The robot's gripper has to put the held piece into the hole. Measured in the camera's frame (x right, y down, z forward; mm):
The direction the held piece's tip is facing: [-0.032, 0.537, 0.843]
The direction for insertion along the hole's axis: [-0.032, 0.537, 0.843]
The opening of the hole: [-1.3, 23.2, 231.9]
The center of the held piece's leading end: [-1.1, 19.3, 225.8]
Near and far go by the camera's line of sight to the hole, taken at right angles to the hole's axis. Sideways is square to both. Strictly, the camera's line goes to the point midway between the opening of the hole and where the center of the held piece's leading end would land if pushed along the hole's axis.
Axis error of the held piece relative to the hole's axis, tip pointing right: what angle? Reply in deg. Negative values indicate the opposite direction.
0
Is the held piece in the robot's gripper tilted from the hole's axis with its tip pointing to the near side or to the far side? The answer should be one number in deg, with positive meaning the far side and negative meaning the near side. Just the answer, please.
0
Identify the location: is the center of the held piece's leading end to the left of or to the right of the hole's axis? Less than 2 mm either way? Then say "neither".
neither
